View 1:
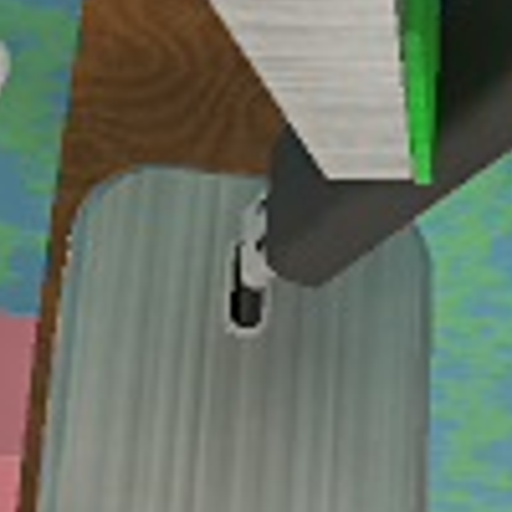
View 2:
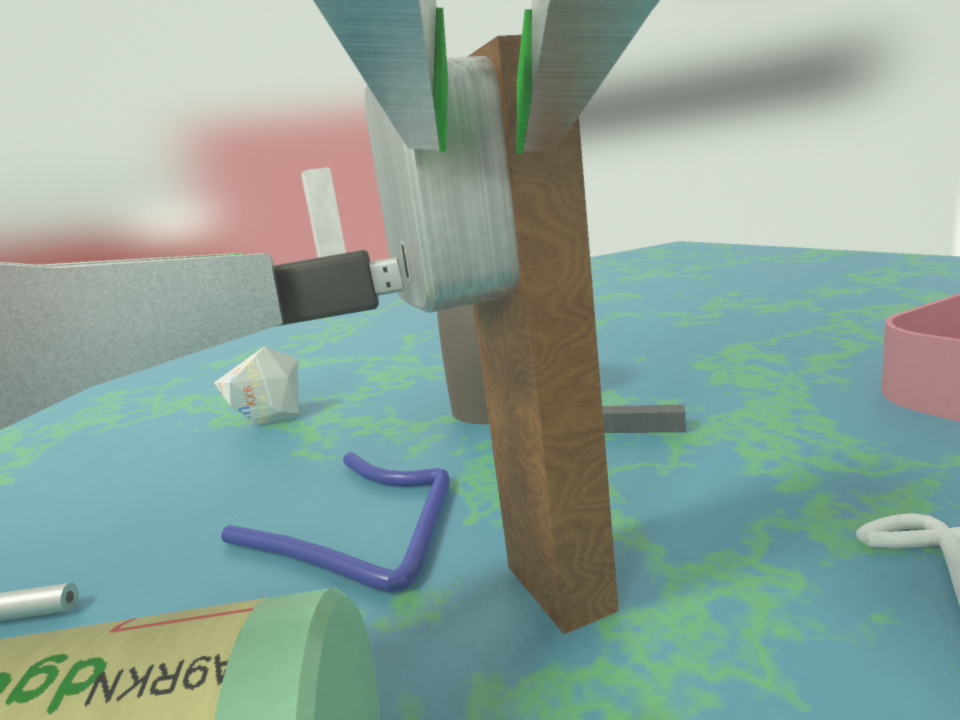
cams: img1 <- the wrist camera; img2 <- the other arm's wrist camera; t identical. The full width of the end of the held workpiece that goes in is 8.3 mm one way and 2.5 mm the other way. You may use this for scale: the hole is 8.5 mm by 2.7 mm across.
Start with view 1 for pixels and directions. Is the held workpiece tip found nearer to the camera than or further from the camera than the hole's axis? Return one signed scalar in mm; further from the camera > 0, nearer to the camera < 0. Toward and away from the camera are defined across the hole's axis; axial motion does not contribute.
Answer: 3
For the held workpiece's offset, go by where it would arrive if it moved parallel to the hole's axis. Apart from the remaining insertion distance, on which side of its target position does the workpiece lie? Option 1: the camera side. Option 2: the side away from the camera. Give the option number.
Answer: 2
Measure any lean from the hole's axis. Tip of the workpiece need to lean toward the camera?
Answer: No
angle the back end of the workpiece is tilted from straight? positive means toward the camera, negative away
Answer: -7°
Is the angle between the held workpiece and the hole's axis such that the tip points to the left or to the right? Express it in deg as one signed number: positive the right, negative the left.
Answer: -19
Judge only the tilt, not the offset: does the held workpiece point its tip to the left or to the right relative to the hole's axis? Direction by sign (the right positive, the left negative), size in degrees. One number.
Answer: -19
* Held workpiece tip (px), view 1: (253, 247)
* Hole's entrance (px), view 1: (248, 284)
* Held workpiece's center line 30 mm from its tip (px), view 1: (465, 78)
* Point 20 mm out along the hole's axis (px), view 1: (293, 167)
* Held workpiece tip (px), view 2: (401, 274)
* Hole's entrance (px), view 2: (405, 261)
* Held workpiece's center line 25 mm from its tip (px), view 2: (298, 291)
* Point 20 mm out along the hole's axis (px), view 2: (321, 275)
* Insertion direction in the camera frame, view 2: [0.92, -0.22, 0.34]
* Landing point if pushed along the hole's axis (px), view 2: (407, 273)
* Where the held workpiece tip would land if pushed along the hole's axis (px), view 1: (250, 255)
